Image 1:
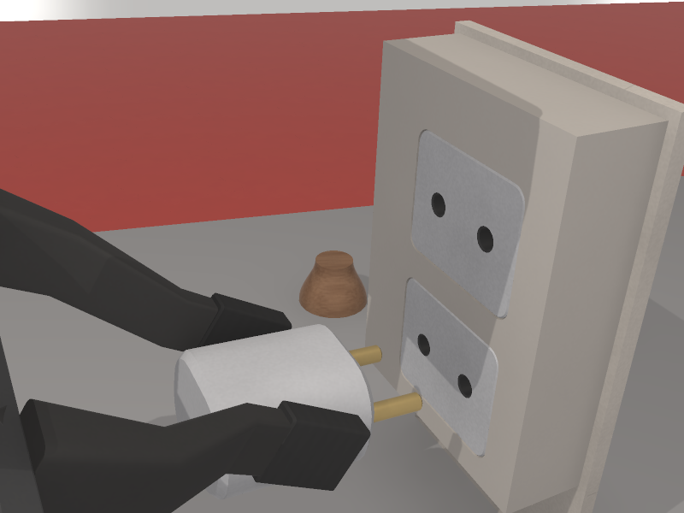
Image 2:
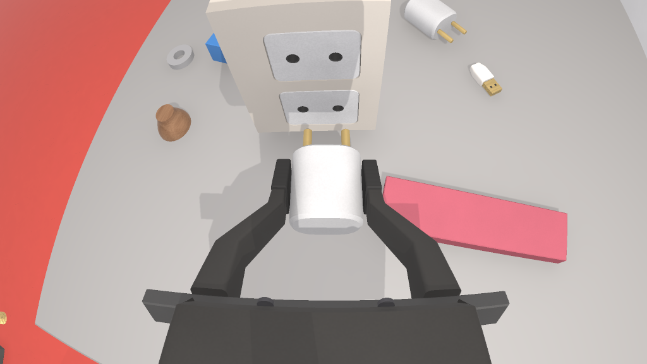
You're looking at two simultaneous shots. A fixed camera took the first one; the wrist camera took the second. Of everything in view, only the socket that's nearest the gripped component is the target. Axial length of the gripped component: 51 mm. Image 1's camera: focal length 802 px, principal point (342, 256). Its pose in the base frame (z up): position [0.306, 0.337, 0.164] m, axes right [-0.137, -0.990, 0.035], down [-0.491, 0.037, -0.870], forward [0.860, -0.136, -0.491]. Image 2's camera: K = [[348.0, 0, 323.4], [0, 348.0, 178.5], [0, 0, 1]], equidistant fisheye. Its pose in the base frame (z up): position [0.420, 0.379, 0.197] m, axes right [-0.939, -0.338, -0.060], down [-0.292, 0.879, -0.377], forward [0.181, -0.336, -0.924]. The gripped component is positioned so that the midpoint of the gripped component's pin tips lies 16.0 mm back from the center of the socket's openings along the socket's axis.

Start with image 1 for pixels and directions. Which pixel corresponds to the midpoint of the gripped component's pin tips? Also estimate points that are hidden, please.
(397, 376)
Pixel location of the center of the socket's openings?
(443, 364)
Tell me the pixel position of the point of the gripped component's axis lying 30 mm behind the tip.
(284, 403)
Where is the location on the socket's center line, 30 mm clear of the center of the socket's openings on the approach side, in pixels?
(339, 396)
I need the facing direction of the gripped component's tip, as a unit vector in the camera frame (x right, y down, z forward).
[0.88, -0.14, 0.45]
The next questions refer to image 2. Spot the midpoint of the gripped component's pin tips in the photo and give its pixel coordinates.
(326, 130)
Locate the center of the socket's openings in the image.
(320, 108)
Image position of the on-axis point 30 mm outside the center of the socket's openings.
(319, 158)
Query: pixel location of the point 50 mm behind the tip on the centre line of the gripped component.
(326, 224)
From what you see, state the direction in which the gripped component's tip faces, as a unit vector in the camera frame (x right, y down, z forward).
[0.01, -0.90, 0.44]
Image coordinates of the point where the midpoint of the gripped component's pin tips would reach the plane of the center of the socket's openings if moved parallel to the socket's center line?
(326, 104)
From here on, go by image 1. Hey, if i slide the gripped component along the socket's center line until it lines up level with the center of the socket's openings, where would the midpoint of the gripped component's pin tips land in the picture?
(453, 359)
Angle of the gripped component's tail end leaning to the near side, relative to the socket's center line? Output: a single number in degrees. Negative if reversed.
+3
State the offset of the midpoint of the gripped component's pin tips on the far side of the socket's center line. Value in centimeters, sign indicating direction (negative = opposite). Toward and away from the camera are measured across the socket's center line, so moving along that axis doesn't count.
-0.55
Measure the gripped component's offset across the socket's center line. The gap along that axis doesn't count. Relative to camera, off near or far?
Near
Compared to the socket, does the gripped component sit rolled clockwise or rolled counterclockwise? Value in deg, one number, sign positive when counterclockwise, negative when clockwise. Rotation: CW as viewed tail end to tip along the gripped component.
-3
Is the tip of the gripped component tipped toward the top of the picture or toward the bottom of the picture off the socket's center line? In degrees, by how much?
down, 3°
